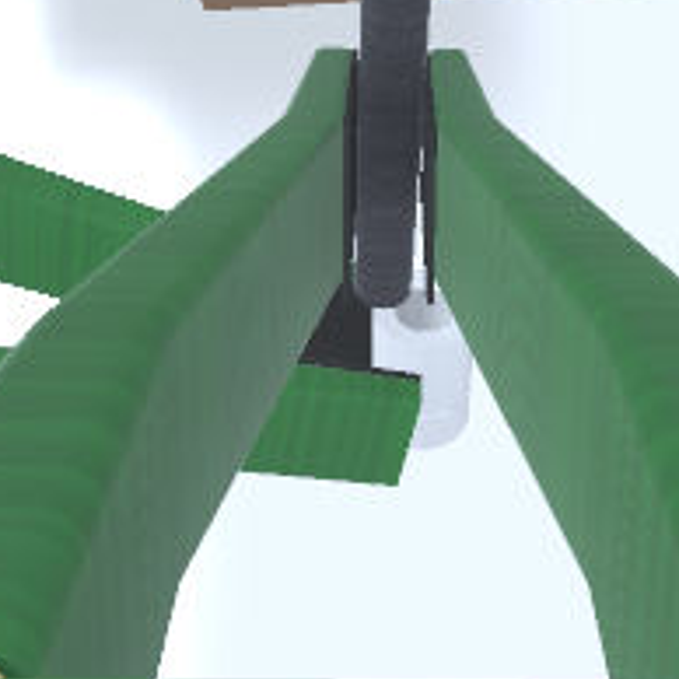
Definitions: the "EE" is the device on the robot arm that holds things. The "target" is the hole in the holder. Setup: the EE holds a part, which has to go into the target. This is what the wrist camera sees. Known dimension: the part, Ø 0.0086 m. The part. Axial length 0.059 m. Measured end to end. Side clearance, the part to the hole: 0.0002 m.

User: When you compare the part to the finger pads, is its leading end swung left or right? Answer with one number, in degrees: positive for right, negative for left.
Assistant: -2
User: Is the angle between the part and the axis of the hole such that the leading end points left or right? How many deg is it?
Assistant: left, 2 deg
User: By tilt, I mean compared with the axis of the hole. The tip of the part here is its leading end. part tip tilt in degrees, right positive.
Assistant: -2
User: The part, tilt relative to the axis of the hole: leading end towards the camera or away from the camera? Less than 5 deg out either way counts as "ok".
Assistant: ok
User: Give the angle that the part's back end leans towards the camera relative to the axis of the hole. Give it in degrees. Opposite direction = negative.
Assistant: 0
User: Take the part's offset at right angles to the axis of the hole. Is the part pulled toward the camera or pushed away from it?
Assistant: pulled
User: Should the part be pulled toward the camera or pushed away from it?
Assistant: pushed
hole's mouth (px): (424, 306)
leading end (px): (382, 287)
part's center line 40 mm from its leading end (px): (392, 69)
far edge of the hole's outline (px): (424, 285)
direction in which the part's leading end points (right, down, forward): [-0.04, 0.78, 0.62]
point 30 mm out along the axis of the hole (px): (429, 156)
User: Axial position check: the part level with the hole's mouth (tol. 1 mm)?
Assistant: no
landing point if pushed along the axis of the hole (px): (382, 317)
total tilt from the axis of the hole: 2 deg
